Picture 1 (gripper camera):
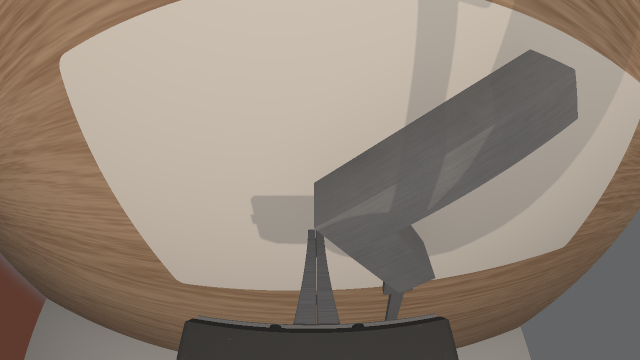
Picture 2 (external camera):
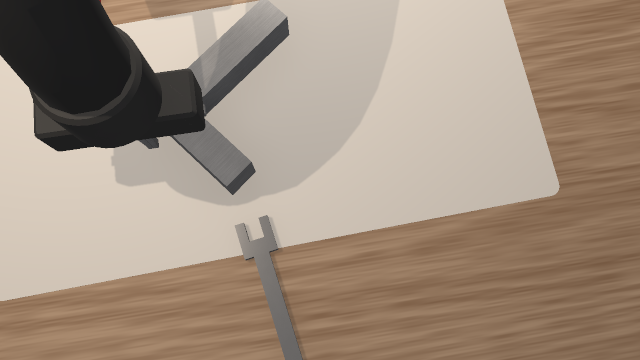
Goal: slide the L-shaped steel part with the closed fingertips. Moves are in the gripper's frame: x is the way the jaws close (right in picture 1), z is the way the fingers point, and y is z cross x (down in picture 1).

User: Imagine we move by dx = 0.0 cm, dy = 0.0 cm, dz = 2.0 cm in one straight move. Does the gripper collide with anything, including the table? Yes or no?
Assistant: Yes

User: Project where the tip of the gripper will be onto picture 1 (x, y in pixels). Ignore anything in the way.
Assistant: [315, 209]

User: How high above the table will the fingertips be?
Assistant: -0.6 cm
